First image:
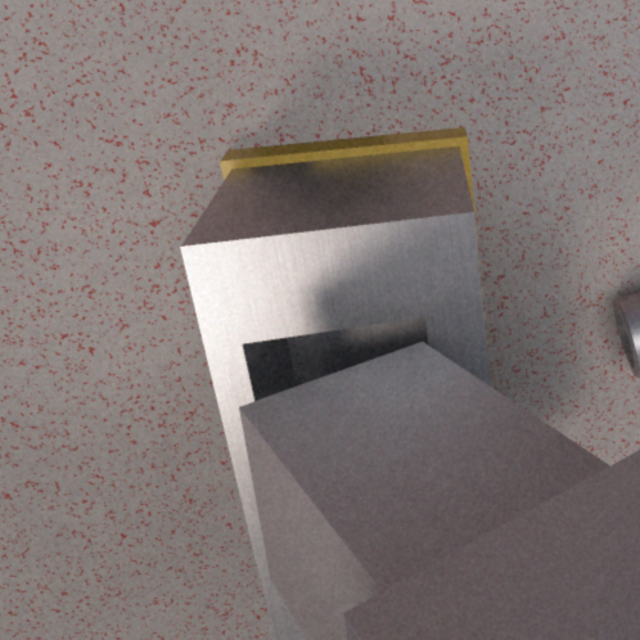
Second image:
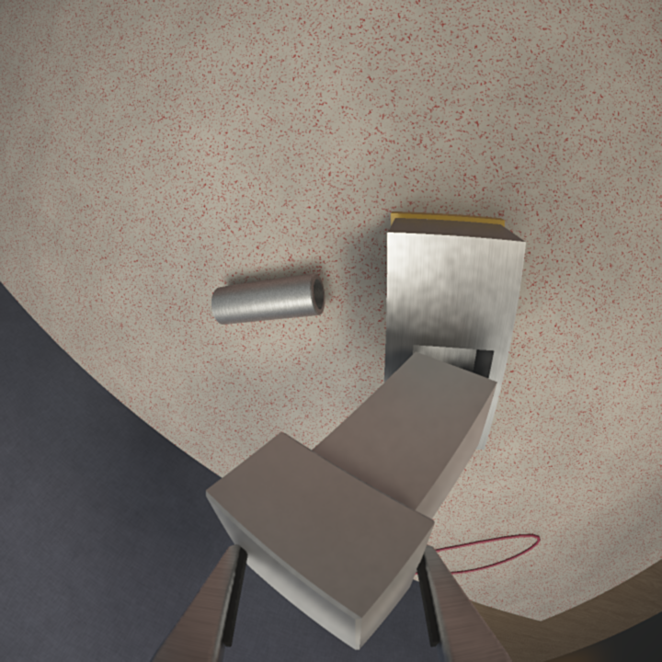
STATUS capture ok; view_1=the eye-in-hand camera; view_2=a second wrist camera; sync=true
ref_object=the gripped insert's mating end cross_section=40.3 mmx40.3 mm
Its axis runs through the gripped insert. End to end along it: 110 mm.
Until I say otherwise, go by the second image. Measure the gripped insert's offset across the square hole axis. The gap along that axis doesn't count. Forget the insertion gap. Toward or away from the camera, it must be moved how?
Away from the camera
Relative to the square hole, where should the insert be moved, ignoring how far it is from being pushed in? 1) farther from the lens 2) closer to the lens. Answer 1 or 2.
1
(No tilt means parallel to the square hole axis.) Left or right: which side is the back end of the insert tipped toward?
Left
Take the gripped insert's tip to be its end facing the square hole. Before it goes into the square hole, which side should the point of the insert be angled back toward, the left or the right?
It should be angled back toward the left.
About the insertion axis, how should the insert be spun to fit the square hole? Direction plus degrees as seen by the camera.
CCW 2°
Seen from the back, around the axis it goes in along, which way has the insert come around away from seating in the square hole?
Clockwise
